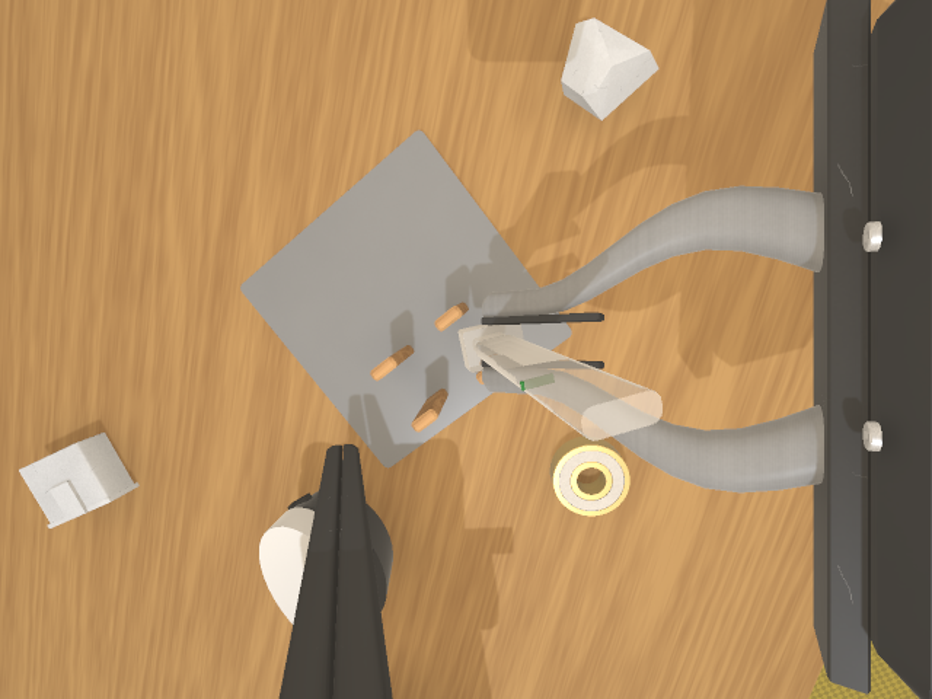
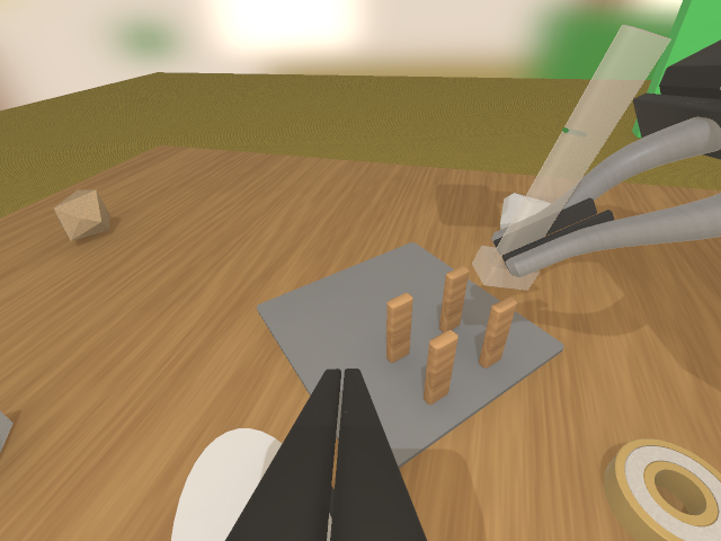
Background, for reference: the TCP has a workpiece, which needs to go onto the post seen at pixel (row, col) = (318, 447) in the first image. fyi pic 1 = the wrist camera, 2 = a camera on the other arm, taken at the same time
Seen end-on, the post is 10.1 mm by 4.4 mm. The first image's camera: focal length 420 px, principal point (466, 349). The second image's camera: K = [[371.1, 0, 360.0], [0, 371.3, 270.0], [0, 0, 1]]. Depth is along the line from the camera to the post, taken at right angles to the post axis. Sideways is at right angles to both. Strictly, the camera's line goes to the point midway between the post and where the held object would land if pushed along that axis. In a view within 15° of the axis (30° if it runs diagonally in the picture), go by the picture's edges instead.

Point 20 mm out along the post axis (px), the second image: (464, 226)
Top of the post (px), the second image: (457, 270)
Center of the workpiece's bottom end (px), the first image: (488, 342)
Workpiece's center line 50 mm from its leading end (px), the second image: (577, 147)
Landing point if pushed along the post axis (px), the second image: (497, 283)
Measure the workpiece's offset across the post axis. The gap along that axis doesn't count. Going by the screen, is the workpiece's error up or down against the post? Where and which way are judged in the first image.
The error is down on the screen.
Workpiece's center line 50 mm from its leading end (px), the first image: (546, 374)
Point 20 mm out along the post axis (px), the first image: (439, 324)
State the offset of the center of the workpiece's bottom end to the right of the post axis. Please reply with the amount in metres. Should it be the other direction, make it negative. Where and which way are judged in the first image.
0.0138
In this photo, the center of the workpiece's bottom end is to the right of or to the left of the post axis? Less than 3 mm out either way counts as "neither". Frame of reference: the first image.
Right
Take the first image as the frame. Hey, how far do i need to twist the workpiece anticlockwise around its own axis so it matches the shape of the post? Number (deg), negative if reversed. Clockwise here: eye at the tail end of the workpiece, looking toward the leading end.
26
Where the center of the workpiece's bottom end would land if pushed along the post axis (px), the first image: (489, 341)
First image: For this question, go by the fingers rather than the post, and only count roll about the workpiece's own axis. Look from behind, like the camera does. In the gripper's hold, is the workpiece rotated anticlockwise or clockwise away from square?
It's rotated anticlockwise by 14 degrees.
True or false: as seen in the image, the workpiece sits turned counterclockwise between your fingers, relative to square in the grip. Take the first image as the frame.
True
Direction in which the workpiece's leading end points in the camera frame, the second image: [-0.23, 0.77, 0.60]
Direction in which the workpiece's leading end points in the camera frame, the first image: [-0.19, -0.15, 0.97]
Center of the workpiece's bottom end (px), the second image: (499, 276)
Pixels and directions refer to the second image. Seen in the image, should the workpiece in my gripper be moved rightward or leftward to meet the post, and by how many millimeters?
Leftward, 15.3 mm
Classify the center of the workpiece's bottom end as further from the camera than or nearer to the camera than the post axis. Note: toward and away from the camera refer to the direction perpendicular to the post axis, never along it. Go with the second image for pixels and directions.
Nearer
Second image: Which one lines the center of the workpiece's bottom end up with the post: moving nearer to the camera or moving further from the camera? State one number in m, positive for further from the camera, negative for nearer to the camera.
0.0036
